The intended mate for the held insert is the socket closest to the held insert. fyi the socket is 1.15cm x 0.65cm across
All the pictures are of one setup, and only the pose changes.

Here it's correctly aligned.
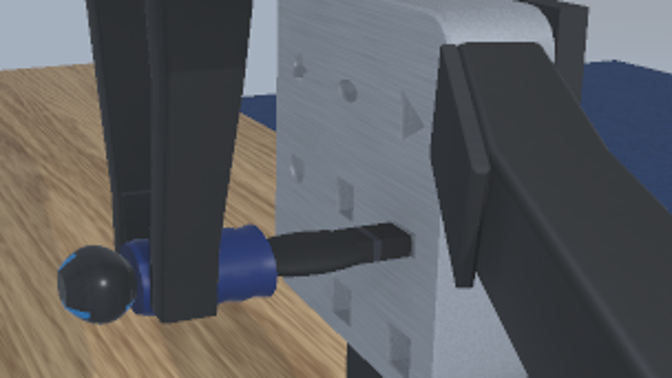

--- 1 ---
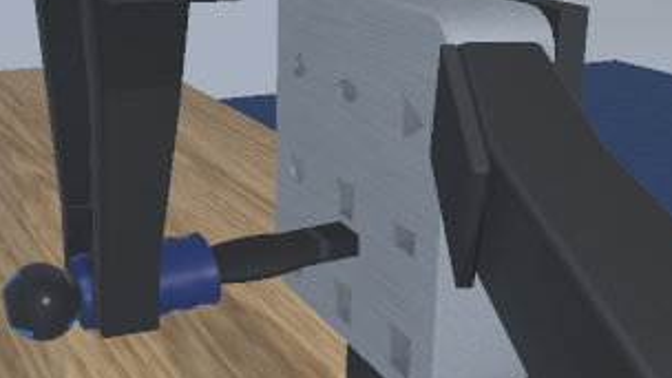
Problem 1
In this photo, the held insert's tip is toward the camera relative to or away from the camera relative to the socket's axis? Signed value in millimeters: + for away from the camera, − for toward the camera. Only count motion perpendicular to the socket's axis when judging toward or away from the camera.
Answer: 5

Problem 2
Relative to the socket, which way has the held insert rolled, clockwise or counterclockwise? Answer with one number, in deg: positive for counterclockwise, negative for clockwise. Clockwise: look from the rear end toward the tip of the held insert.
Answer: 0

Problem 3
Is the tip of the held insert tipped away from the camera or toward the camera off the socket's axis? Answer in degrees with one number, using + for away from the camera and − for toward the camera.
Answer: -2

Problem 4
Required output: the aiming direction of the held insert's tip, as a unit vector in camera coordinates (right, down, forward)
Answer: [0.92, -0.15, 0.36]

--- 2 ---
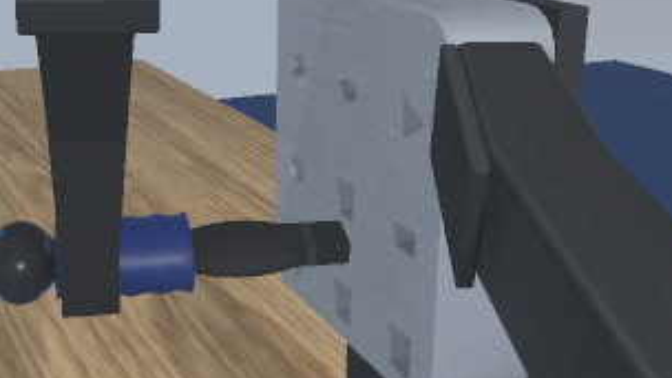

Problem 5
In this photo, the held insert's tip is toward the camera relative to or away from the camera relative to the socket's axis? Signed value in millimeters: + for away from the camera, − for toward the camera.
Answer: -1

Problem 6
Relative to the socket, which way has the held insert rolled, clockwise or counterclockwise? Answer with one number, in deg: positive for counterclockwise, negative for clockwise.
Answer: -14

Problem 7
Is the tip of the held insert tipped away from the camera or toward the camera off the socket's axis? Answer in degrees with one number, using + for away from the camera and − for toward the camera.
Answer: -9

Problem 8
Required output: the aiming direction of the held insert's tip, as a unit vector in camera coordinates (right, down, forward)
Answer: [0.98, -0.04, 0.21]

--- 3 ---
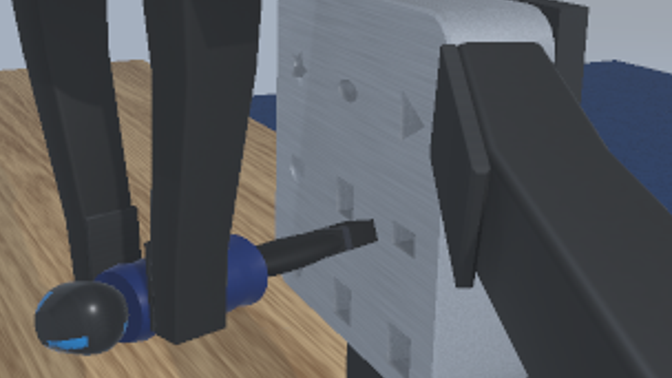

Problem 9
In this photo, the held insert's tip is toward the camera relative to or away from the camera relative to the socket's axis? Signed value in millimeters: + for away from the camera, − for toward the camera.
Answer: -1

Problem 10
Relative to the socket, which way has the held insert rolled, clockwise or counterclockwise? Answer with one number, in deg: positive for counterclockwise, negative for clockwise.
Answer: 19

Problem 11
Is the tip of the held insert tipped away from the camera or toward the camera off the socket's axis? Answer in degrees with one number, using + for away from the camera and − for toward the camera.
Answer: 15

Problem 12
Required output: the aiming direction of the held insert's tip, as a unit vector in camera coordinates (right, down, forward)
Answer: [0.78, -0.17, 0.61]

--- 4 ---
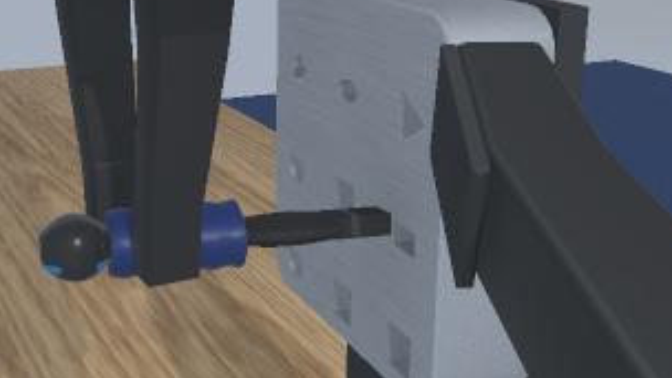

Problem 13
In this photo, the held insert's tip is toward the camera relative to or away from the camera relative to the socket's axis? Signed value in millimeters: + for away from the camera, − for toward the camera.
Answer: 3

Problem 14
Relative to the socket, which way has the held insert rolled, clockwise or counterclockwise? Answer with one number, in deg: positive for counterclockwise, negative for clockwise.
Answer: 9

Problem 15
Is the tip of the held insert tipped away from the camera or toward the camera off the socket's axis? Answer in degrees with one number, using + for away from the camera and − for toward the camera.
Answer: -6

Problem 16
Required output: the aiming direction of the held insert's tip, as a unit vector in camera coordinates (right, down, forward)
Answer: [0.96, -0.06, 0.27]
